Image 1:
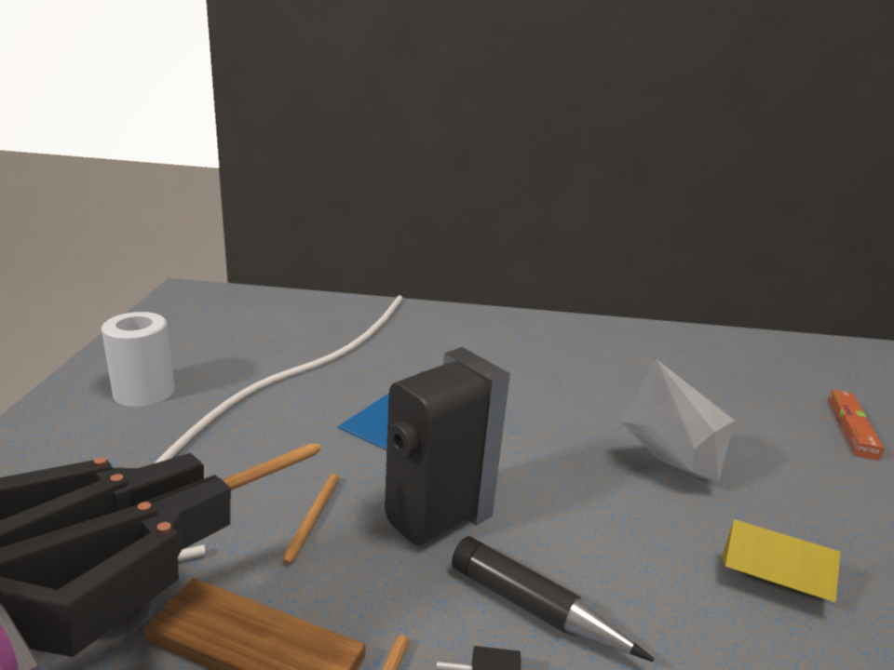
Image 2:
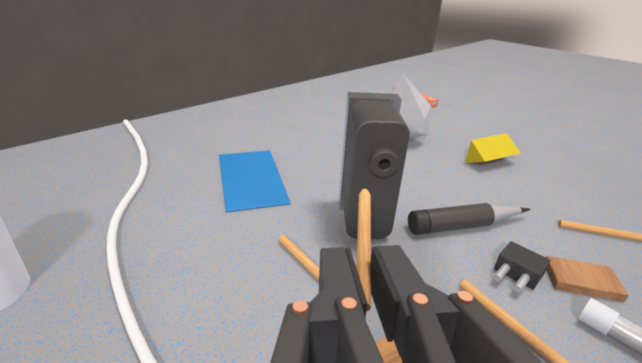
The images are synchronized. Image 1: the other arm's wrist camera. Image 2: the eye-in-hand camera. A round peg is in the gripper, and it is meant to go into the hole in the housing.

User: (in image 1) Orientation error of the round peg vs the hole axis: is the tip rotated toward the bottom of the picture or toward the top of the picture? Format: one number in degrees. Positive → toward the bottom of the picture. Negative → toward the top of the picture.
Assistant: 0
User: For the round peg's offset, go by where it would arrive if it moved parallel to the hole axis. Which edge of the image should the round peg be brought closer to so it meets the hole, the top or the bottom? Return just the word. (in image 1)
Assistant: bottom
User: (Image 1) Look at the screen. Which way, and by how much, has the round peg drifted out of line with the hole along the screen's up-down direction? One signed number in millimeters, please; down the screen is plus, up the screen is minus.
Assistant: -12.1 mm
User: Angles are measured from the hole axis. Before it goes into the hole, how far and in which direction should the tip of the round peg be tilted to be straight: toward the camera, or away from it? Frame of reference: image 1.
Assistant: 10° away from the camera
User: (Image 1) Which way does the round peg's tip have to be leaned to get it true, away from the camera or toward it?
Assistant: Away
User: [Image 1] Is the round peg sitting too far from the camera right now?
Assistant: Yes
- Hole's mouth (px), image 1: (398, 441)
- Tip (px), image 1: (319, 446)
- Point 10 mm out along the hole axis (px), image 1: (381, 449)
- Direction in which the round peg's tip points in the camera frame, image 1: [0.82, -0.30, 0.49]
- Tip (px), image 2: (364, 191)
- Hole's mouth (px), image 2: (384, 164)
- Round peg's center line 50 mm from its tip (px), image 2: (363, 266)
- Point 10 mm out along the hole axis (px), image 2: (387, 173)
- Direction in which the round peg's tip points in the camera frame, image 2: [0.11, -0.59, 0.80]
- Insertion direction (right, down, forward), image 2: [-0.02, -0.51, 0.86]
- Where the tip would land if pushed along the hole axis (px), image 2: (357, 161)
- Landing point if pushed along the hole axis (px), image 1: (377, 423)
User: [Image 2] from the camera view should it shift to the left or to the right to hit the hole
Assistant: to the right
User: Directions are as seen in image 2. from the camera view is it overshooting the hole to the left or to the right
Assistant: to the left
